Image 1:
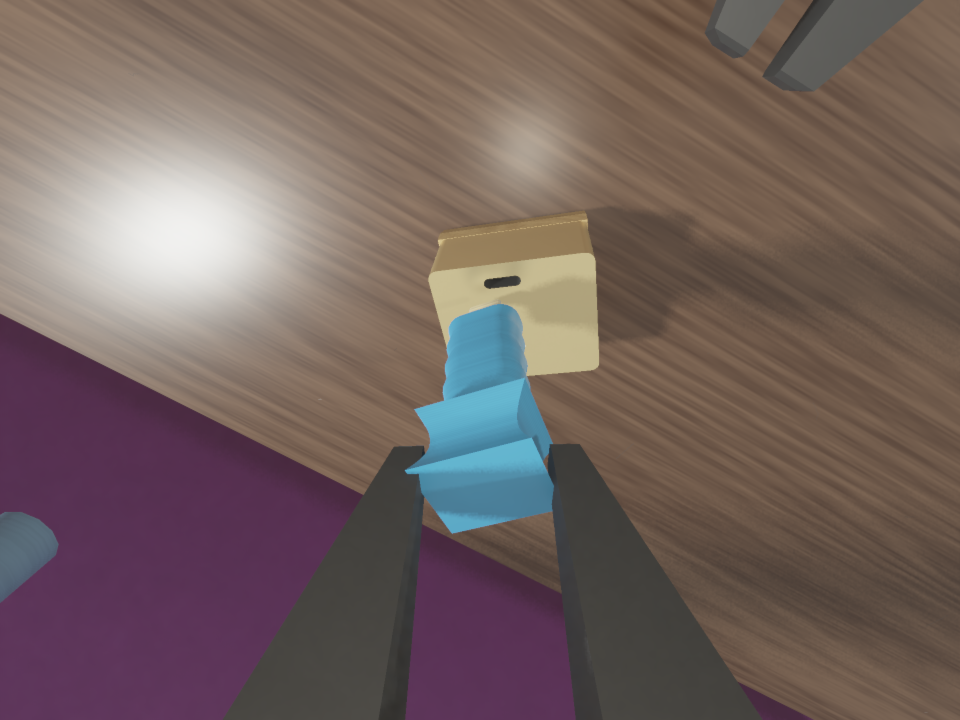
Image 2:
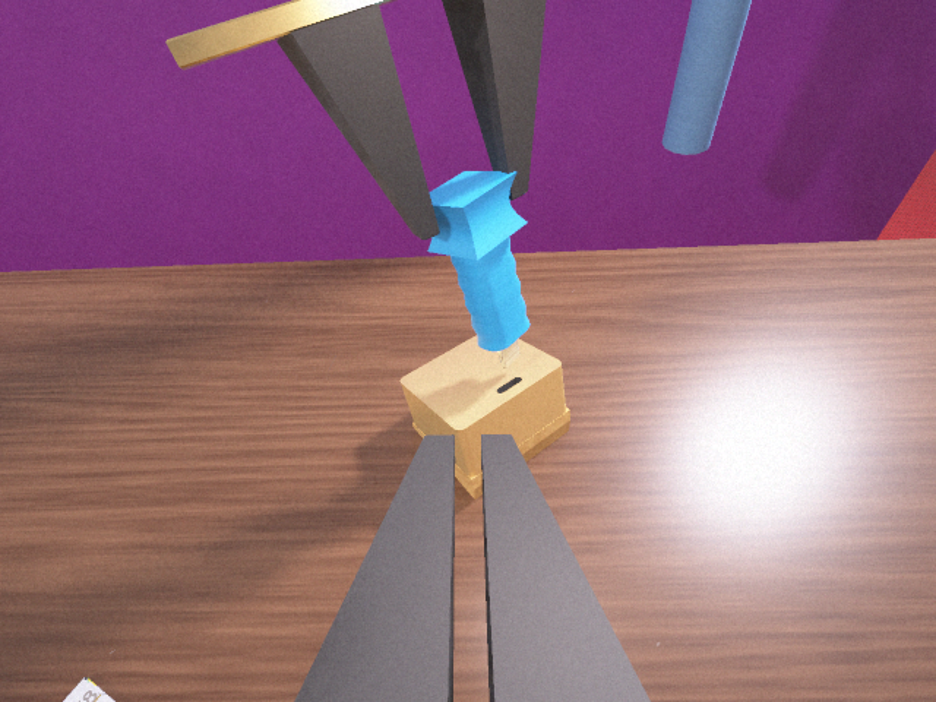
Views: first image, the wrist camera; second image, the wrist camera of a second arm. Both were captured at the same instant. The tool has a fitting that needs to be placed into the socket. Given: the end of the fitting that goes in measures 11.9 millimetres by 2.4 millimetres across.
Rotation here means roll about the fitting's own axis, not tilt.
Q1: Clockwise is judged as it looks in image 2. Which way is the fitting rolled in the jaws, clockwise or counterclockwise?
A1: counterclockwise

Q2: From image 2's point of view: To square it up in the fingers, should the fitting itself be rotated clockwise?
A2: yes

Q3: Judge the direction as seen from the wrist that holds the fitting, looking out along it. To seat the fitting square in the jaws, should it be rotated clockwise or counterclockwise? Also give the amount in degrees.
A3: clockwise, 20 degrees
